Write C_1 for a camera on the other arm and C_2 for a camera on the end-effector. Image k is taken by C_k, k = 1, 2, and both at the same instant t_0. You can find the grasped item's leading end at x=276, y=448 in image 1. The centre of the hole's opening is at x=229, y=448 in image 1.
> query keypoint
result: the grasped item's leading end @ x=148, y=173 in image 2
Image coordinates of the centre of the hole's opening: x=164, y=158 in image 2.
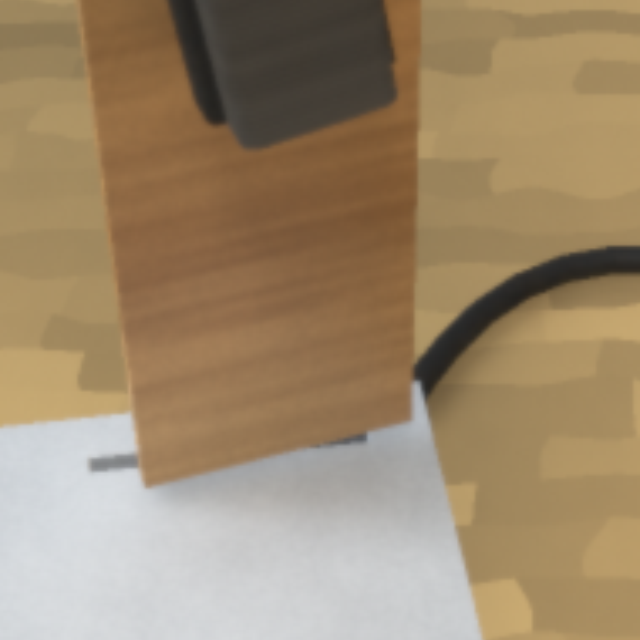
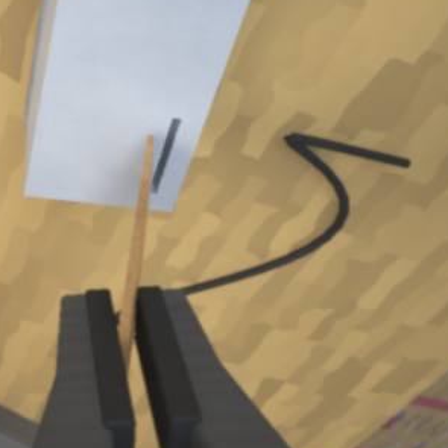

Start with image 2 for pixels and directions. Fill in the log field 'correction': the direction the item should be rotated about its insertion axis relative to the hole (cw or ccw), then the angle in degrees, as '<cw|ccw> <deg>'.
cw 11
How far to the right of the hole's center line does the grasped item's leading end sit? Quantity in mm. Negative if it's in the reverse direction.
-5.9
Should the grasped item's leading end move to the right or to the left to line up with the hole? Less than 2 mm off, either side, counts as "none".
right
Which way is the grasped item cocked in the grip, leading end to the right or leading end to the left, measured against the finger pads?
right
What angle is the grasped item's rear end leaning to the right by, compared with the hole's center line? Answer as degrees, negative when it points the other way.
-13
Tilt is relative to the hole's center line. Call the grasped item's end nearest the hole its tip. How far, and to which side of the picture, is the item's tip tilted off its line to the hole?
13° to the right
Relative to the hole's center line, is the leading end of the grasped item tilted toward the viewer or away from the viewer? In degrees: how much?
away, 6°
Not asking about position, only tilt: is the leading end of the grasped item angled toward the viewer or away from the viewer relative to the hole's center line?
away
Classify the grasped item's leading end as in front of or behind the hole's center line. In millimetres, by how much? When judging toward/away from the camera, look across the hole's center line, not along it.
behind, 2.2 mm
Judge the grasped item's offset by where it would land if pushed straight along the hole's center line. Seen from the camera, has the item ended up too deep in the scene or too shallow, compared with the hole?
Too deep
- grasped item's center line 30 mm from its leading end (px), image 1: x=265, y=236
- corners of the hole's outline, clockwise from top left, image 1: x=90, y=456, x=366, y=425, x=369, y=440, x=90, y=471
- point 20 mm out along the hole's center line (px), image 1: x=211, y=282
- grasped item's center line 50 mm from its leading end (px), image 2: x=130, y=304
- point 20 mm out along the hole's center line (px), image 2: x=178, y=202
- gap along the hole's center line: 2.3 mm
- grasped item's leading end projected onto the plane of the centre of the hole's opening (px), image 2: x=147, y=168
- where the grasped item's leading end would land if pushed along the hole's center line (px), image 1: x=278, y=466
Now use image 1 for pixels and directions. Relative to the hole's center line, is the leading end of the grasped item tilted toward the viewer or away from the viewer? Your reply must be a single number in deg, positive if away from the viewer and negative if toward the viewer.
15
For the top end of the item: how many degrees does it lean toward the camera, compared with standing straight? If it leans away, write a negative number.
+15°
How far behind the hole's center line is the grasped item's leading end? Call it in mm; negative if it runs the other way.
-4.1
